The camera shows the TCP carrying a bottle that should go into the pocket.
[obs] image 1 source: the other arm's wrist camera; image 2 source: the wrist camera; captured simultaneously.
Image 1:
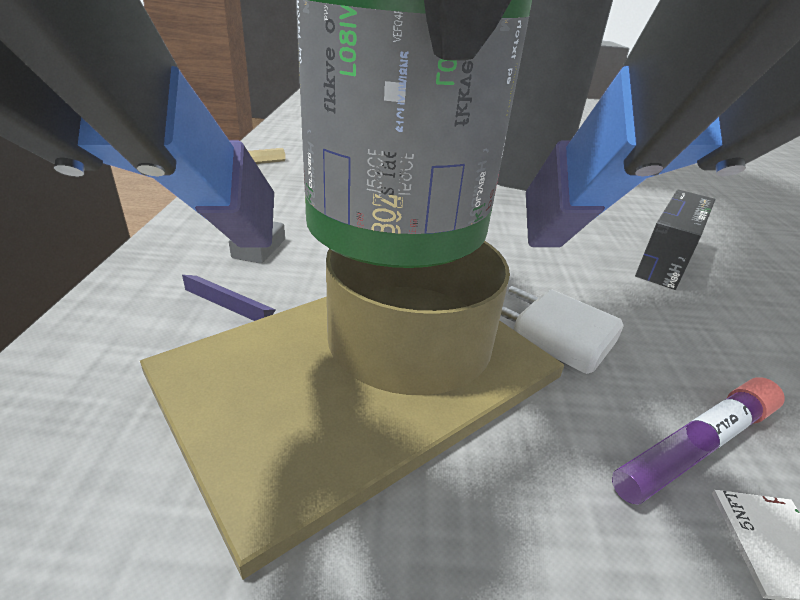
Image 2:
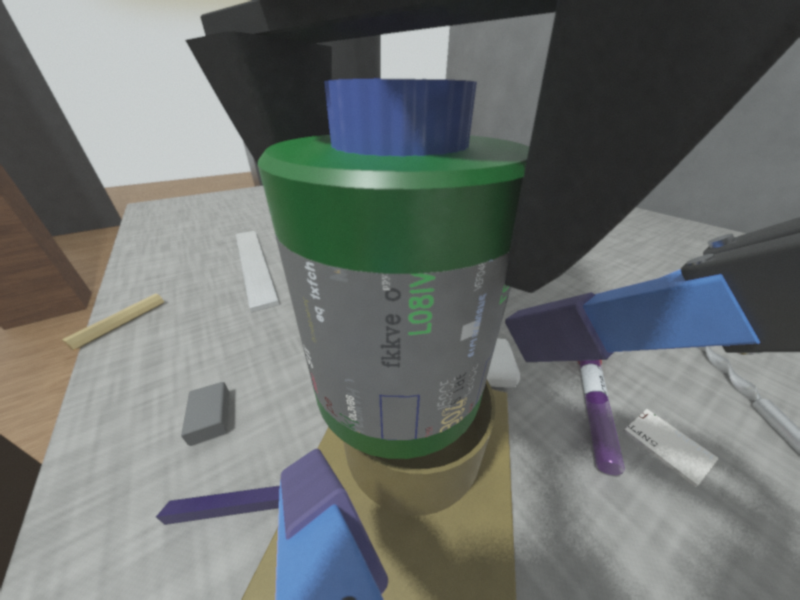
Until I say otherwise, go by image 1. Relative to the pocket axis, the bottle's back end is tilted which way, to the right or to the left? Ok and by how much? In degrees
0.0°
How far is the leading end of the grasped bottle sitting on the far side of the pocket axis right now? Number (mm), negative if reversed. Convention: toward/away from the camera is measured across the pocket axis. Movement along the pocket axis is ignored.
0.4
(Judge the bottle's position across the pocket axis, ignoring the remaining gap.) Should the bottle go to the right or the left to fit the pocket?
It should go to the right.
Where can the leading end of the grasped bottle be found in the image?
[397, 225]
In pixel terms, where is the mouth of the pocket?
[418, 259]
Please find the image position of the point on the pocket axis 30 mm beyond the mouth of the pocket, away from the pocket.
[426, 182]
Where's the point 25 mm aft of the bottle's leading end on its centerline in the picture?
[402, 155]
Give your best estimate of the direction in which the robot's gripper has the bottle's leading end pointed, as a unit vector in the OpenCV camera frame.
[-0.07, 0.82, 0.56]
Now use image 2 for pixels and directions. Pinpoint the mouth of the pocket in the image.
[415, 390]
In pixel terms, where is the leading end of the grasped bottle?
[398, 379]
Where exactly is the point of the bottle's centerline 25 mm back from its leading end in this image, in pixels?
[398, 332]
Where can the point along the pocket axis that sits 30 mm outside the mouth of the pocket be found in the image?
[418, 340]
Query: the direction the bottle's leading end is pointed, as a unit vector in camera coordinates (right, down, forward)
[0.00, 0.83, 0.56]
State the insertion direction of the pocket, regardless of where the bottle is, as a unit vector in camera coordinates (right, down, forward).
[0.00, 0.83, 0.56]
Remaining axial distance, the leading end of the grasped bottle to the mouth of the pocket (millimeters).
13.1 mm
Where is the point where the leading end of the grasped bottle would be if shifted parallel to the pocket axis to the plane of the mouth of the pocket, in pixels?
[397, 399]
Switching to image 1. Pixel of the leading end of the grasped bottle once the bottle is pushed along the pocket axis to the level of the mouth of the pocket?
[394, 257]
